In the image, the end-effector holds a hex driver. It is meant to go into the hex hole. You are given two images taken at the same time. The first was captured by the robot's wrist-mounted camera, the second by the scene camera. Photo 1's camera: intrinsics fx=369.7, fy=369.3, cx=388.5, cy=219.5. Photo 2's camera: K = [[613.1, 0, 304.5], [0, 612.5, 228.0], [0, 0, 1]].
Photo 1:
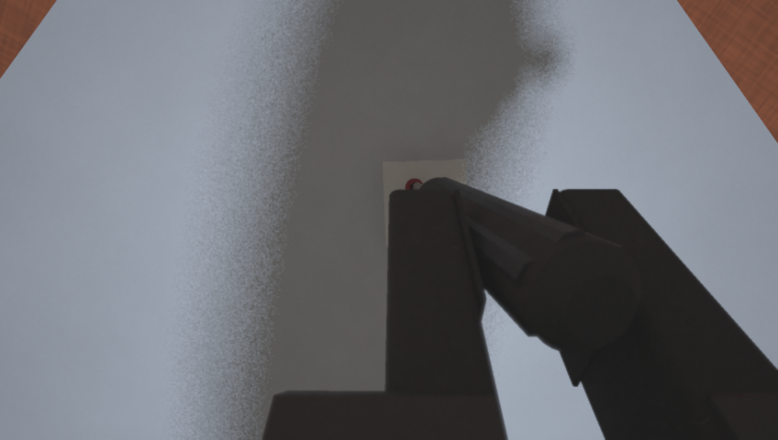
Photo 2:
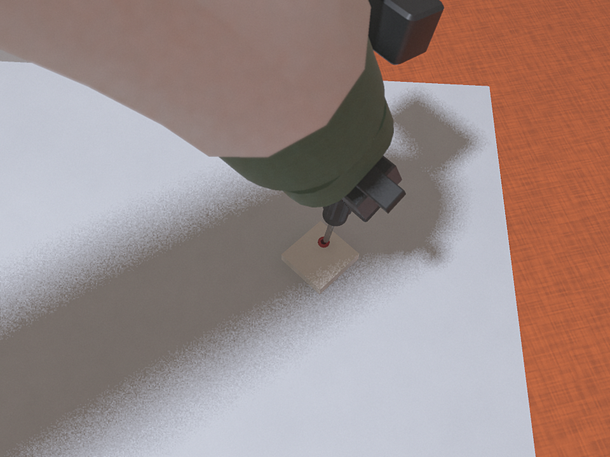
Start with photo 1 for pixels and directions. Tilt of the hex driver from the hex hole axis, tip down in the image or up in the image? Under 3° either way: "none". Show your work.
Tip at (417, 186)
50 mm back along its center line: (452, 210)
If it were straight, that would be at (428, 215)
The difference has a component of 5.2 px up in the image
At about 3.66 px/mm, that's 5.2 / 3.66 = 1.4 mm
Its rear end leans asin(1.4 / 50) = 2° that way, so its tip points down in the image
Answer: none

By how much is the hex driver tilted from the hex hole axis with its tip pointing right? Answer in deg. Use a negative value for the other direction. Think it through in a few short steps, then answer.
Tip at (417, 186)
50 mm back along its center line: (452, 210)
If it were straight, that would be at (428, 215)
The difference has a component of 24.3 px right
At about 3.76 px/mm, that's 24.3 / 3.76 = 6.5 mm
Its rear end leans asin(6.5 / 50) = 7° that way, so its tip points left
Answer: -7
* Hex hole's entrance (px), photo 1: (414, 187)
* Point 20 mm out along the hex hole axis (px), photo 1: (417, 196)
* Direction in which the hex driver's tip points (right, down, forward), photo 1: [-0.11, -0.22, 0.97]
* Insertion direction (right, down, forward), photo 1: [0.01, -0.24, 0.97]
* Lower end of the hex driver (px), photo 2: (325, 240)
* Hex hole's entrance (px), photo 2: (323, 241)
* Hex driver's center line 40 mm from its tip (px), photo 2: (336, 210)
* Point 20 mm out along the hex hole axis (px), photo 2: (325, 225)
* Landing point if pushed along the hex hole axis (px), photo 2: (325, 241)
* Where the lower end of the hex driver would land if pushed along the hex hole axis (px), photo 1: (416, 185)

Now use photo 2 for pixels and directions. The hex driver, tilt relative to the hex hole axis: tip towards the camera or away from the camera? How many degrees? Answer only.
Away, 4°

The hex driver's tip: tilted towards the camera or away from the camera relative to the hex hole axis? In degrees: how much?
Away, 4°

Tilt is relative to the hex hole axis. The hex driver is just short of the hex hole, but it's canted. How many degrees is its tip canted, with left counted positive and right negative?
+7°

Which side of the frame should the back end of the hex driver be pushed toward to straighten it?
Left
